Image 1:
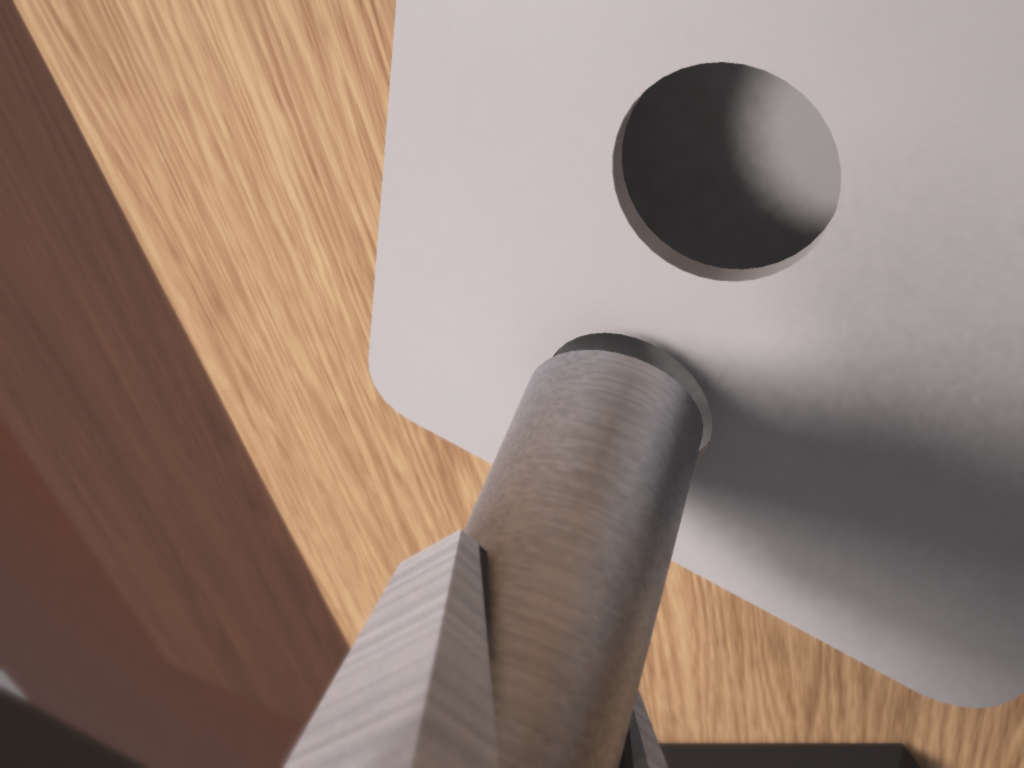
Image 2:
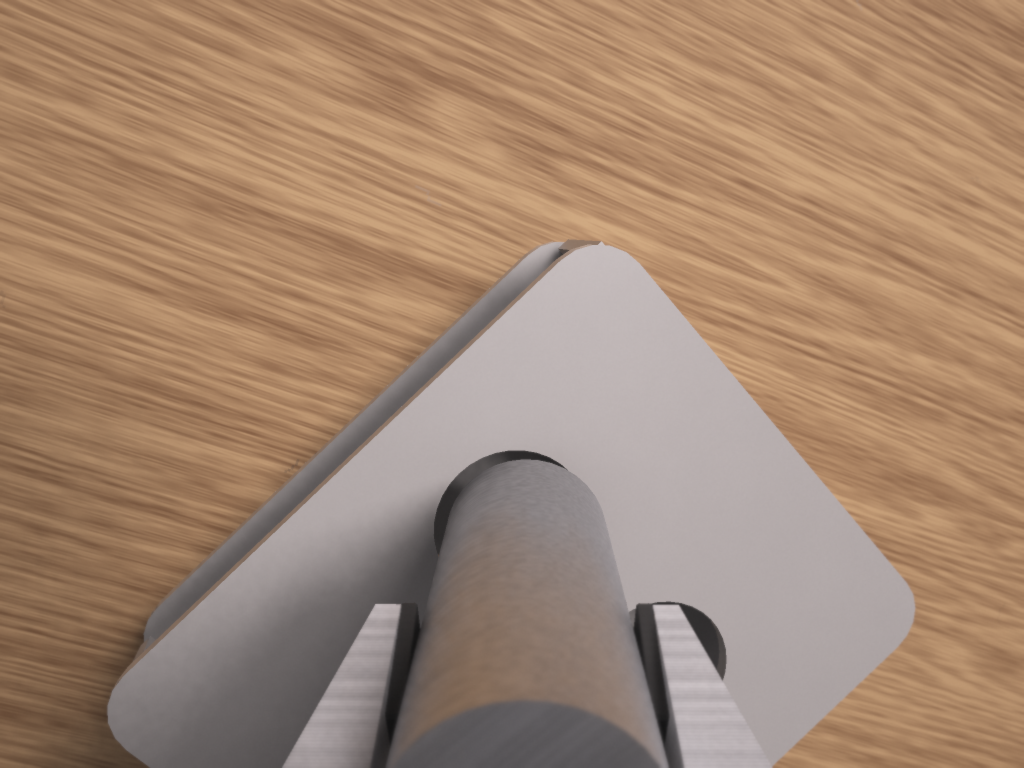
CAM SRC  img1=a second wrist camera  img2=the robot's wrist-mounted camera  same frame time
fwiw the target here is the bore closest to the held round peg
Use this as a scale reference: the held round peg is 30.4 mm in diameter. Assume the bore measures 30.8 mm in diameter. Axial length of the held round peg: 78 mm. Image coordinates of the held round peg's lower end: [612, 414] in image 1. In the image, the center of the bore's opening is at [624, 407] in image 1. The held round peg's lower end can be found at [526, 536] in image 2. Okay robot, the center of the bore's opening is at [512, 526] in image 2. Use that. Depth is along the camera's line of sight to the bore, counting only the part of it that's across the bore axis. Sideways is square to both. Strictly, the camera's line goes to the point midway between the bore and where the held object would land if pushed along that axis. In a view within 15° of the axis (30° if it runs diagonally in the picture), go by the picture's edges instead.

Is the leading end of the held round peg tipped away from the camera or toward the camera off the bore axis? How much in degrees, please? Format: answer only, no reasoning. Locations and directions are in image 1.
Toward, 6°

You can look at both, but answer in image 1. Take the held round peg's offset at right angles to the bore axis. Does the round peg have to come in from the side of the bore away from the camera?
No

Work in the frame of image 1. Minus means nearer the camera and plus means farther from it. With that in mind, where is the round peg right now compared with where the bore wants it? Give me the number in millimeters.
-1 mm
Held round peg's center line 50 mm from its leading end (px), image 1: [516, 694]
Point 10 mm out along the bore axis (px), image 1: [602, 444]
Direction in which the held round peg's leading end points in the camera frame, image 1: [0.33, -0.74, 0.59]
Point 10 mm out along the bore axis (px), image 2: [523, 545]
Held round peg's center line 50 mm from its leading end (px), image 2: [526, 681]
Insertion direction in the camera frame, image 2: [-0.19, -0.20, 0.96]
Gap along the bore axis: 4 mm
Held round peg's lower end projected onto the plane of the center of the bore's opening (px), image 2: [521, 528]
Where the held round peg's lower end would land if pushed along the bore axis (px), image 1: [621, 399]
